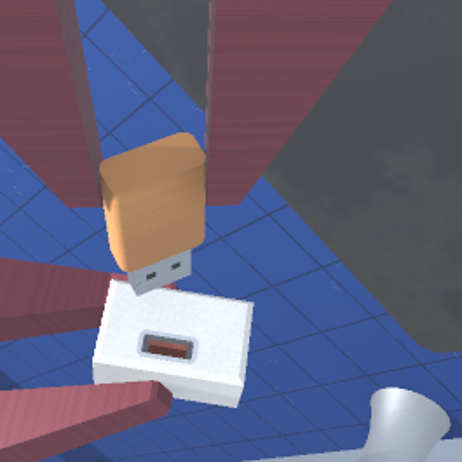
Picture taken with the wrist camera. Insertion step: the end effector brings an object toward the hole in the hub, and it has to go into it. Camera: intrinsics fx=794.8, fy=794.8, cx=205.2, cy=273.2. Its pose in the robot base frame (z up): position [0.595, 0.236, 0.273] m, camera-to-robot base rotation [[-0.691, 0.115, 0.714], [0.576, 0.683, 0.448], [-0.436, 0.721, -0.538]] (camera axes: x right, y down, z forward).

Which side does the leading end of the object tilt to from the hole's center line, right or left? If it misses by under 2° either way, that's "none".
Right

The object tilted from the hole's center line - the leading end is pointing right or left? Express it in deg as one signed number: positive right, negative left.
4

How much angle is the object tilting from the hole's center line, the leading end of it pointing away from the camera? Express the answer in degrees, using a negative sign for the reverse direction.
0

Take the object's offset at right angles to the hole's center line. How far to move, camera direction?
5.9 mm away from the camera.

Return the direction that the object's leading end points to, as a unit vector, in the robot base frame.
[0.68, 0.73, -0.07]

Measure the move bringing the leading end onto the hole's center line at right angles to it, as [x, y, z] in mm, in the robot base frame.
[-0.7, 0.3, -6.7]

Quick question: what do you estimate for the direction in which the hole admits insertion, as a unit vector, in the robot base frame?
[0.73, 0.68, -0.04]

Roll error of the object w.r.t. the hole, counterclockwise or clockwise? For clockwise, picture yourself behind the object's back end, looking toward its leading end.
Counterclockwise

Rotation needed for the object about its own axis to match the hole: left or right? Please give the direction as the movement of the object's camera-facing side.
Left

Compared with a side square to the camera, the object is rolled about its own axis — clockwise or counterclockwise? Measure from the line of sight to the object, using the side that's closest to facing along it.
Counterclockwise

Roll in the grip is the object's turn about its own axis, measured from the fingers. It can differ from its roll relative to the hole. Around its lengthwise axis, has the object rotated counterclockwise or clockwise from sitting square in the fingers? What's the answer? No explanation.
Counterclockwise

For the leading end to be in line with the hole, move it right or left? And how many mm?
Right, 3.3 mm
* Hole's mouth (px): (167, 346)
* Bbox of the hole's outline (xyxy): [140, 333, 194, 360]
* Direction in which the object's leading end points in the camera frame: [-0.02, 0.53, 0.85]
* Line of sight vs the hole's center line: 26°
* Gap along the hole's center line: 42.9 mm
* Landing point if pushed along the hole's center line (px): (152, 366)
